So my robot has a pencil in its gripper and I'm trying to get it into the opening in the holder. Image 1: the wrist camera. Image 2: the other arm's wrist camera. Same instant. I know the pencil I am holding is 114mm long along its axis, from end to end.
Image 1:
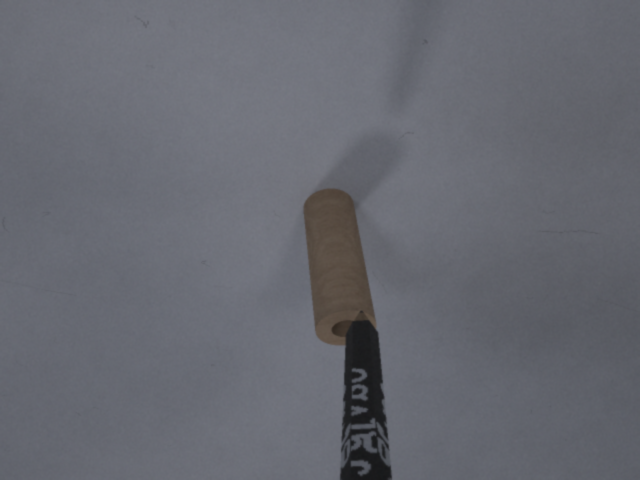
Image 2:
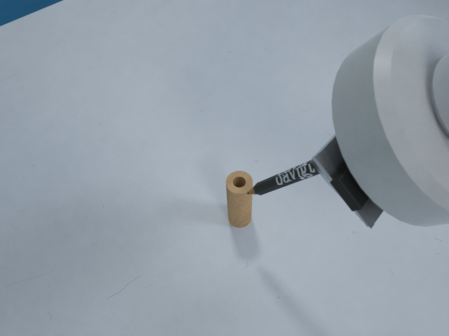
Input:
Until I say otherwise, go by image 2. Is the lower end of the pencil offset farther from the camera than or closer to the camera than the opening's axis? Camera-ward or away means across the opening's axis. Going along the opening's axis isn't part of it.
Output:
Closer
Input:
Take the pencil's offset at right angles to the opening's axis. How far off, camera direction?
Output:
11.3 mm too close to the camera.
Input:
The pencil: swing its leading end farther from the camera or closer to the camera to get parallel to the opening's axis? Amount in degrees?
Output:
Closer, 17°
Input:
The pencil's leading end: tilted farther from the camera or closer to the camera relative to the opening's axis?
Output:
Farther
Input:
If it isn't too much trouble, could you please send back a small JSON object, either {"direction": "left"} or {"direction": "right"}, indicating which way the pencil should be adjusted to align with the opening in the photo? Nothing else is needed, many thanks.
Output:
{"direction": "left"}
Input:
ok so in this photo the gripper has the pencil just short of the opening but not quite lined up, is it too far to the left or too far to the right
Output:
too far to the right
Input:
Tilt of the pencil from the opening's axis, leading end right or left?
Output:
Left
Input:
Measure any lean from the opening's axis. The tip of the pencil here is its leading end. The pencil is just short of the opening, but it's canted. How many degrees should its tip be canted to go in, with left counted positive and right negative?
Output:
-29°
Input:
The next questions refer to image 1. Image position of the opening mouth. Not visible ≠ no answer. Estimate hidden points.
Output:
(346, 328)
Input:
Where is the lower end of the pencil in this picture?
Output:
(361, 311)
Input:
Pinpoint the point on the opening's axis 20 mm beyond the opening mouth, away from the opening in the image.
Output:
(353, 383)
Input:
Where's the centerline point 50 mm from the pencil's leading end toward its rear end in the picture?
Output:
(363, 395)
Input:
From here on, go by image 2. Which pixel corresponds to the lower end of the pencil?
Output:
(247, 193)
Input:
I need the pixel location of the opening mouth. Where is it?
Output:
(239, 182)
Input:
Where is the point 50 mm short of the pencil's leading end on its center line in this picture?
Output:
(286, 178)
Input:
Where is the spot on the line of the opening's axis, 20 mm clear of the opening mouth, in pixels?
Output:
(239, 167)
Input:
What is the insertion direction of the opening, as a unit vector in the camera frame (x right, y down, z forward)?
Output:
[0.04, 0.55, 0.83]
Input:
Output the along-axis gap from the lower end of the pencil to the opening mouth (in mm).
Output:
2.3 mm
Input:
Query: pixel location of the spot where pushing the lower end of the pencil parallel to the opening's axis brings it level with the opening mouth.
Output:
(247, 195)
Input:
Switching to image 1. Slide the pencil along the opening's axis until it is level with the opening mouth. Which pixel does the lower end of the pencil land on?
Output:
(360, 305)
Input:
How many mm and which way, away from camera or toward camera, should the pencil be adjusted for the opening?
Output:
11.5 mm away from the camera.
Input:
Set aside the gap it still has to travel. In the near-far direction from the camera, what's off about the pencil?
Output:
It's too near the camera.
